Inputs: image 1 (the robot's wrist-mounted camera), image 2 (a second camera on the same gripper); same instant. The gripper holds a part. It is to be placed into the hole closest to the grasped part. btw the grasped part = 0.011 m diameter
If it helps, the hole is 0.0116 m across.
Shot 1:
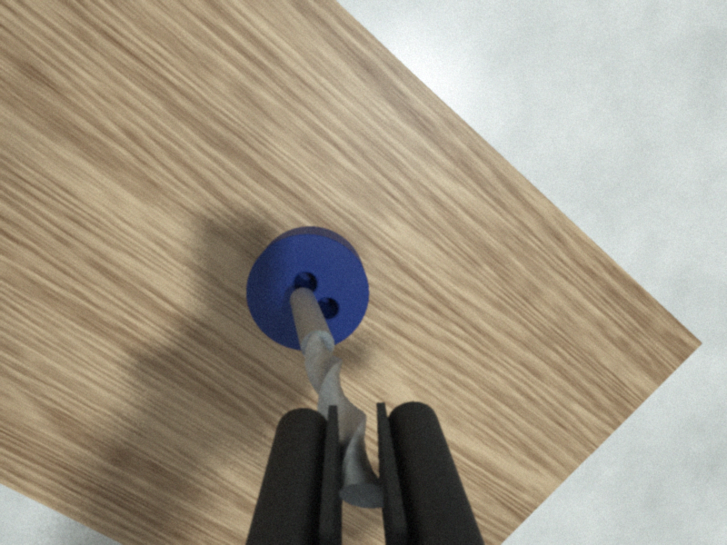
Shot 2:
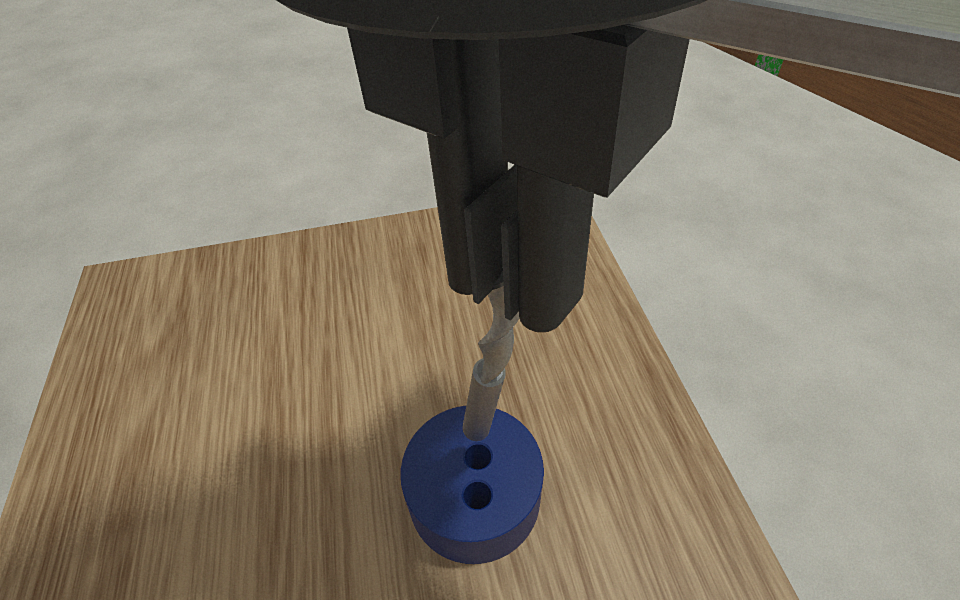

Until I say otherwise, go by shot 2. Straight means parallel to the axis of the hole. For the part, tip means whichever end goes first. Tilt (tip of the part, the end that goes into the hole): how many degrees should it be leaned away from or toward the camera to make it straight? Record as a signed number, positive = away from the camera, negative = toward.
-7°
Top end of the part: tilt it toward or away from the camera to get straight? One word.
away
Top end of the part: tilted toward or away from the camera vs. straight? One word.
toward
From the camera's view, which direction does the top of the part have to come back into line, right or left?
Left
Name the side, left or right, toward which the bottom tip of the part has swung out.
left
